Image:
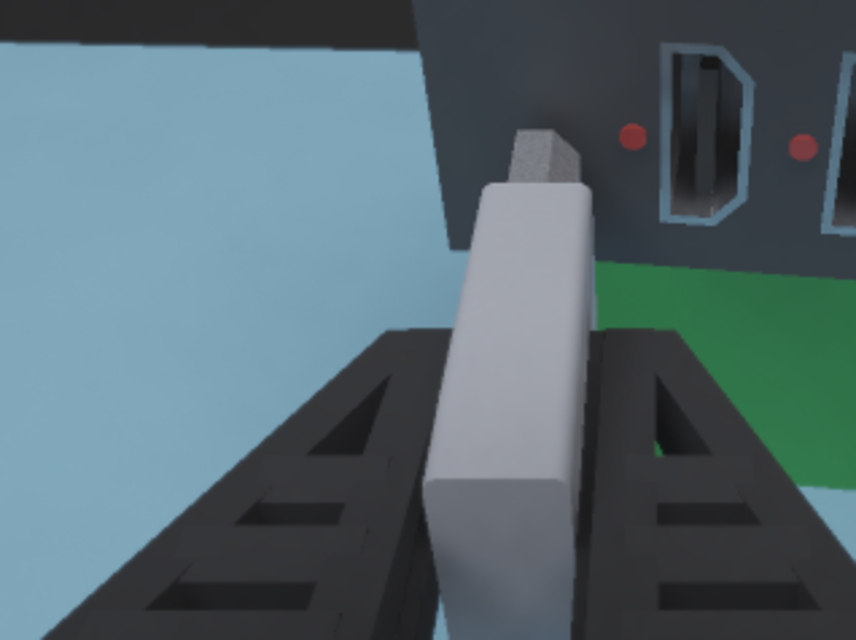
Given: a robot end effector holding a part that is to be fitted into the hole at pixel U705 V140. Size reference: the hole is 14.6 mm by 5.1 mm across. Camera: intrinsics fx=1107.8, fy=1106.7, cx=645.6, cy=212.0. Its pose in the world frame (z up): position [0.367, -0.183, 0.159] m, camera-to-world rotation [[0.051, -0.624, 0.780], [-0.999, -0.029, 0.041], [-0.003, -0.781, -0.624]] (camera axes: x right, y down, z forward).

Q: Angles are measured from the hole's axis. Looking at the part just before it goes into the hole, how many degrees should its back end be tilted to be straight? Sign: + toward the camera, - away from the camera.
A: -4°
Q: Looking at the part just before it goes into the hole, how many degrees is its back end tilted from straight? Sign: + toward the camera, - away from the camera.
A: +4°
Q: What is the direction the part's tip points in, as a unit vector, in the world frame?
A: [1.00, 0.05, -0.05]
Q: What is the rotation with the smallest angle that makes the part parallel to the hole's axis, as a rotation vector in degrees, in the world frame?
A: [0, -3, -7]
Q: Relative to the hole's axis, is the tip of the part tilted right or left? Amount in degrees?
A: 6° left
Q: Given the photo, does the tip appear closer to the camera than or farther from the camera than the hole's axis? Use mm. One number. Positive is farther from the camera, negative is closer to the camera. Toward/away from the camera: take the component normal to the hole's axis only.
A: +7.9
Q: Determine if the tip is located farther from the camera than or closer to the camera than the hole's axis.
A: Farther
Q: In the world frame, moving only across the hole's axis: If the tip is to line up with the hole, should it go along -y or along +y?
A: -y
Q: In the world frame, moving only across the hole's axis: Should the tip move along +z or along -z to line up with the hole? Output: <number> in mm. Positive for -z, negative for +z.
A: -5.9
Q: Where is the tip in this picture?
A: (552,205)
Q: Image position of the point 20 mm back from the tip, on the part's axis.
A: (530,391)
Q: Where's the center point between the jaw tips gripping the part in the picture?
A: (533,353)
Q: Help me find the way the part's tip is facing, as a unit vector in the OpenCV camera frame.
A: [0.00, -0.59, 0.81]
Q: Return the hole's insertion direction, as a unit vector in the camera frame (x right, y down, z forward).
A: [0.11, -0.62, 0.78]
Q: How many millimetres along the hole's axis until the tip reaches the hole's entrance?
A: 1.7 mm
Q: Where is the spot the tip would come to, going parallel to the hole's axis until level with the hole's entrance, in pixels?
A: (556,192)
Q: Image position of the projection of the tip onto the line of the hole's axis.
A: (703,153)
